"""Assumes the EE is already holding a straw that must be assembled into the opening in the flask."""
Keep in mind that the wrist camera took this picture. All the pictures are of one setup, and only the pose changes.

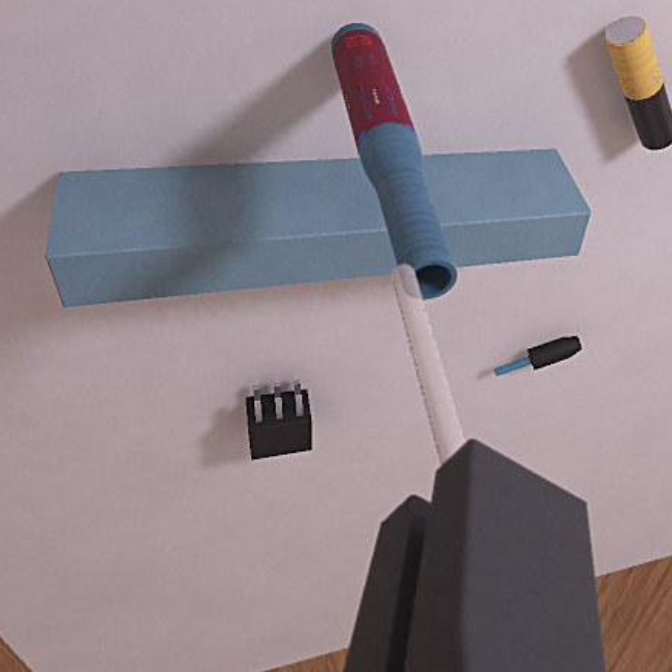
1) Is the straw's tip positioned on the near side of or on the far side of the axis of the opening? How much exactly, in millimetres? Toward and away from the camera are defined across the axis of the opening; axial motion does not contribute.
6 mm to the near side

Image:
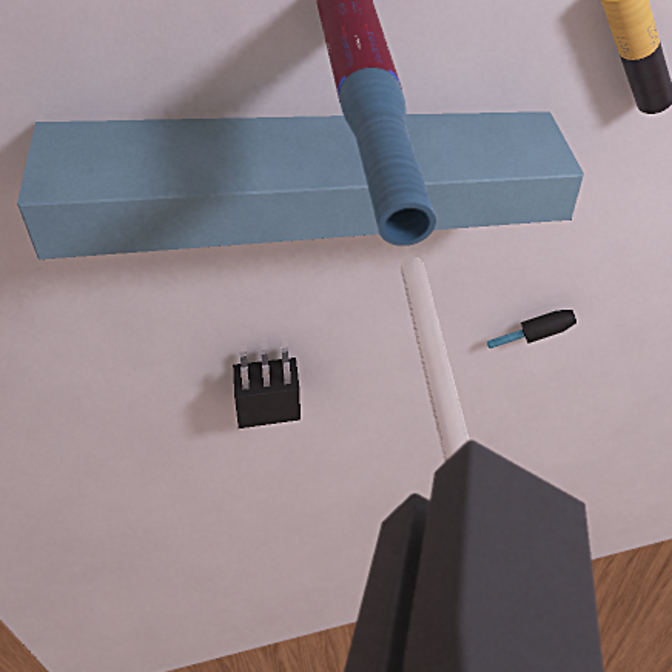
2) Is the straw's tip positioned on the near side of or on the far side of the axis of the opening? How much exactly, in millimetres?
5 mm to the far side

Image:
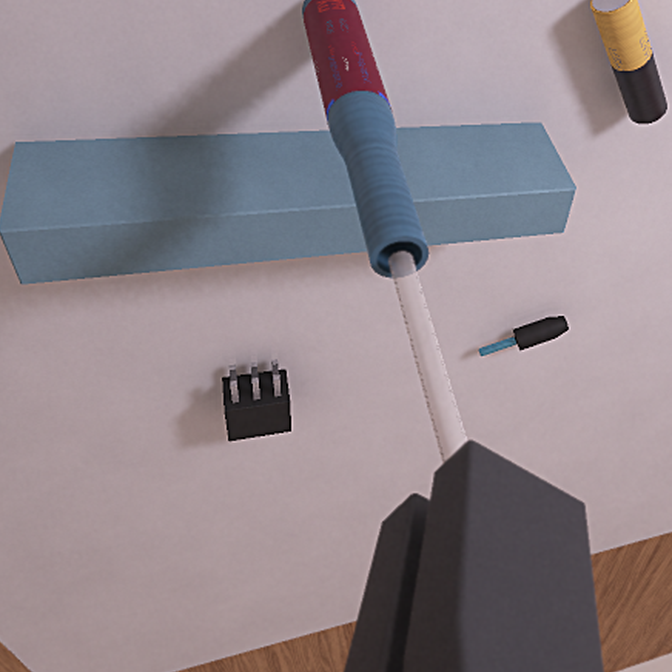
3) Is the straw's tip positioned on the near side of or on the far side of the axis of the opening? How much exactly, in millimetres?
0 mm

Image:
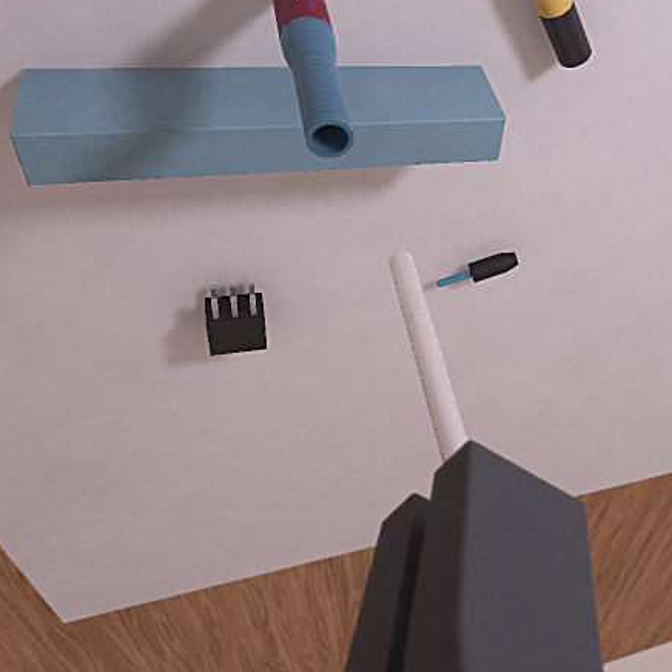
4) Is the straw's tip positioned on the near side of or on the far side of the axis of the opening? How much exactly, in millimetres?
9 mm to the near side

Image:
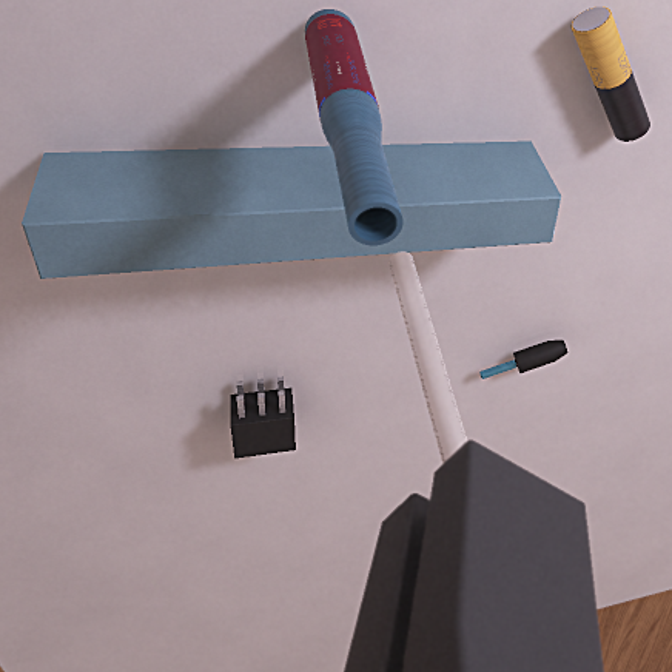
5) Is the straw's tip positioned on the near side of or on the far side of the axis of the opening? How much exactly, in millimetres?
3 mm to the near side

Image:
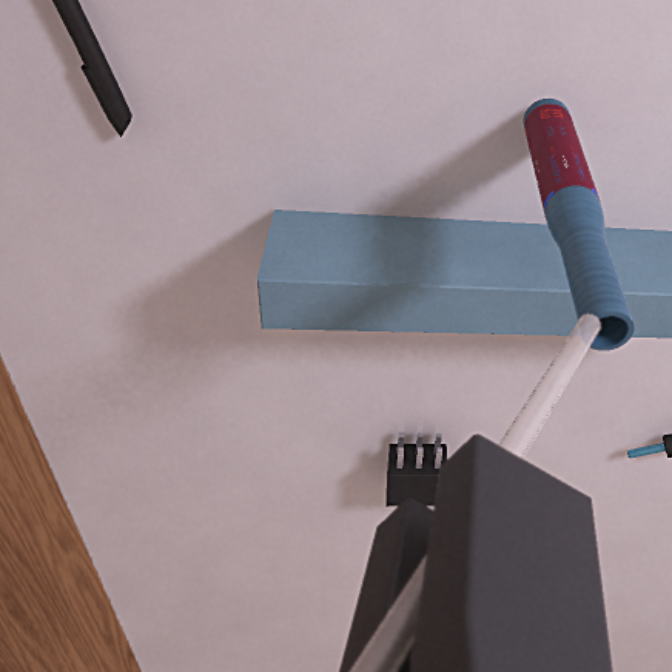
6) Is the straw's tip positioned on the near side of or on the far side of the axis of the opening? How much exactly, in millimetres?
5 mm to the near side

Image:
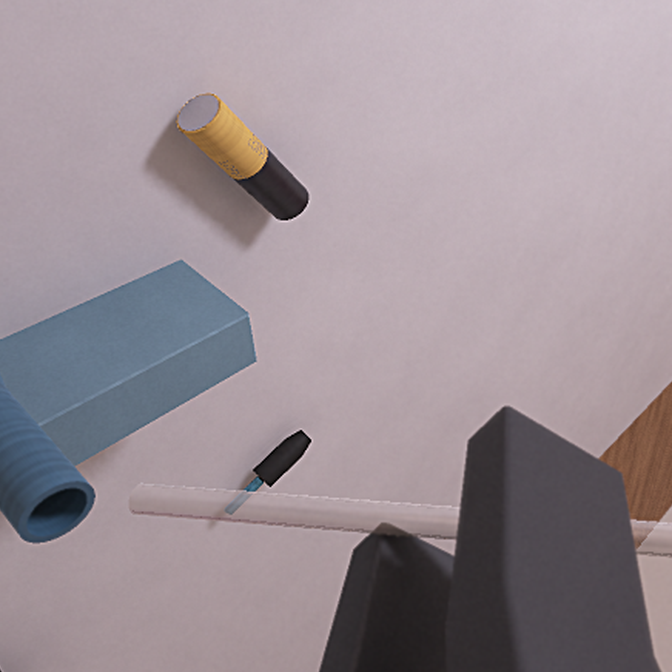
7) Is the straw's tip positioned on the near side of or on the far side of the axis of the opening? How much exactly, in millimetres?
4 mm to the near side

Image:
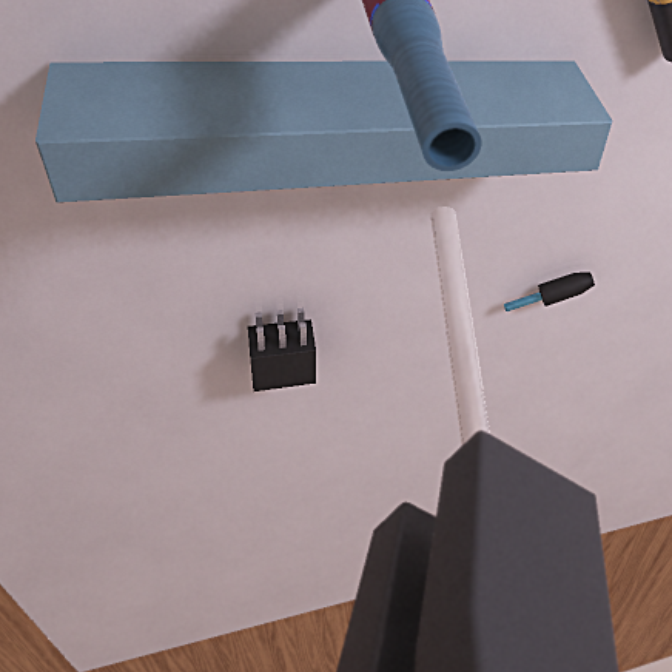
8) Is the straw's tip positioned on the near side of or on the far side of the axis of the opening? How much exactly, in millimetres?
5 mm to the far side
